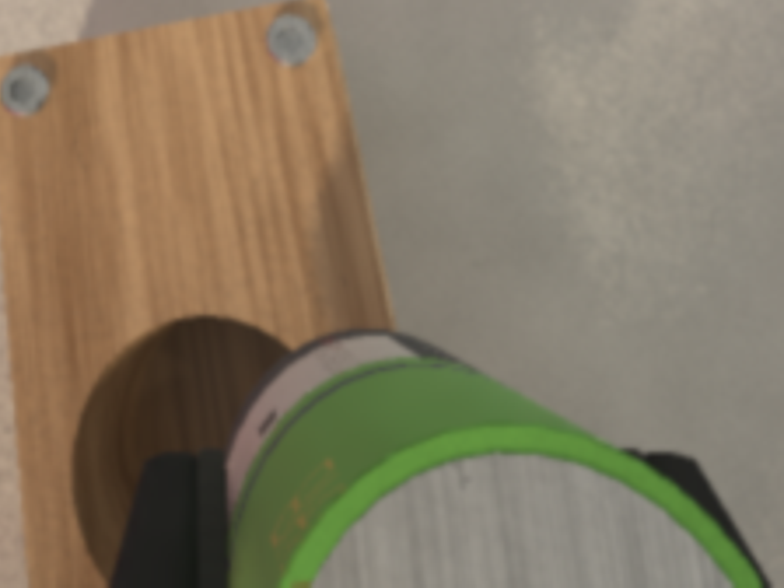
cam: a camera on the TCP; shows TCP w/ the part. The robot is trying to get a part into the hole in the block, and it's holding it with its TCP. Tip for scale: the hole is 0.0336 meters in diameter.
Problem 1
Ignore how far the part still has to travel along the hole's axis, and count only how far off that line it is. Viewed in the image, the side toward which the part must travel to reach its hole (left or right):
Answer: Left

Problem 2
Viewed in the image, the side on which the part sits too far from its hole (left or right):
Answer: Right

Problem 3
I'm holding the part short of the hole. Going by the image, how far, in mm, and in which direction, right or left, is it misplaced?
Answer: 20 mm, right

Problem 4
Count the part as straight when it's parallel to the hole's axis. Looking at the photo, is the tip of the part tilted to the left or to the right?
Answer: To the left.
